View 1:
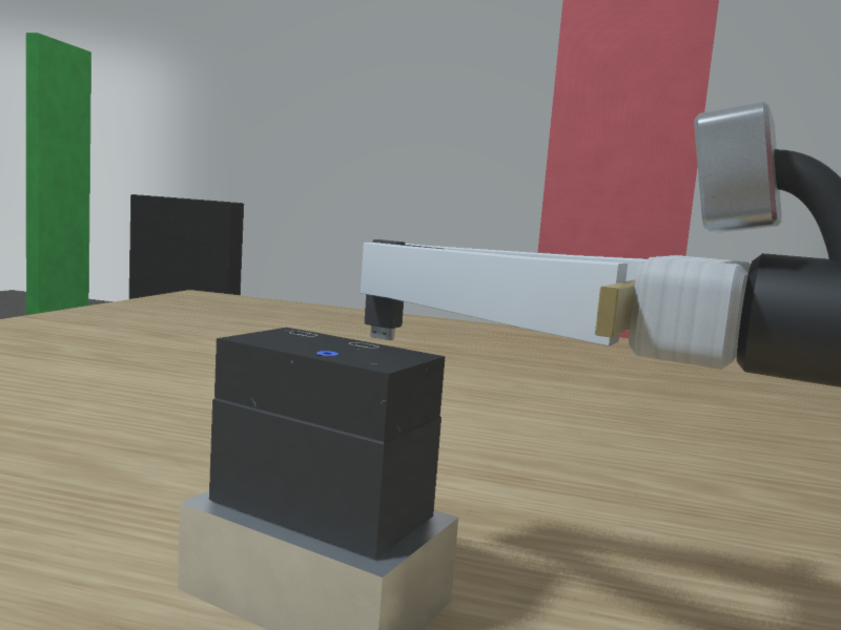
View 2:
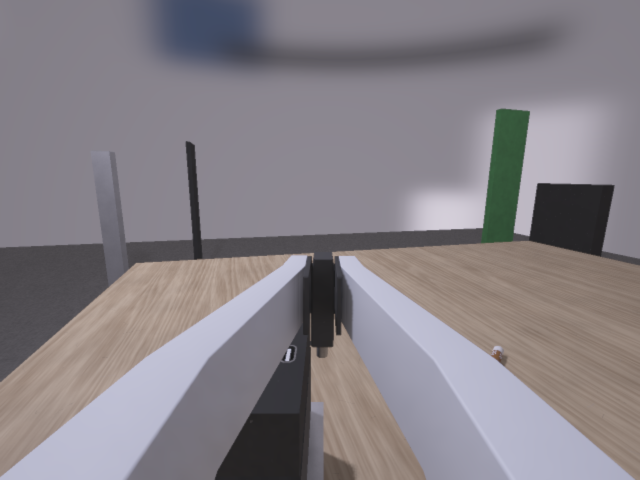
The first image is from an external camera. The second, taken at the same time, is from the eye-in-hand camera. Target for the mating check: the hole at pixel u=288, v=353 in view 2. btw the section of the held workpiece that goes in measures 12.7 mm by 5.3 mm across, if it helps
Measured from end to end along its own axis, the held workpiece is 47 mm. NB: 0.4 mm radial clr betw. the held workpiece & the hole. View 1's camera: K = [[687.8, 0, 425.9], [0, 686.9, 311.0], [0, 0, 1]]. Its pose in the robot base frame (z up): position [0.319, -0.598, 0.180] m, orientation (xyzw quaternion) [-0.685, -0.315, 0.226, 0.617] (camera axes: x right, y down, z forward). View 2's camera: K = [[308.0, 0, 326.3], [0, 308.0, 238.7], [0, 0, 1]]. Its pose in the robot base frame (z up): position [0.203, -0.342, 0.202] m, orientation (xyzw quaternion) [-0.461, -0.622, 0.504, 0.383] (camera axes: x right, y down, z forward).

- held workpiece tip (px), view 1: (382, 338)
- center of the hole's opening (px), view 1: (363, 345)
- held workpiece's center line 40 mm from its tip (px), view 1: (387, 255)
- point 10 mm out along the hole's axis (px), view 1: (365, 323)
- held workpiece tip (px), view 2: (322, 350)
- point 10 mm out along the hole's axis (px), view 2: (287, 334)
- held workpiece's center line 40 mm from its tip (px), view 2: (322, 270)
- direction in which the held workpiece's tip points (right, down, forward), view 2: [-0.01, 0.98, 0.20]
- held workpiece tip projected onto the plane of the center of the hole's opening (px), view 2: (322, 353)
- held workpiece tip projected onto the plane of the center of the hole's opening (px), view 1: (381, 340)
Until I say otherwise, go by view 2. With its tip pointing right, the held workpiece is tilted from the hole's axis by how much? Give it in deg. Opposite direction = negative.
0
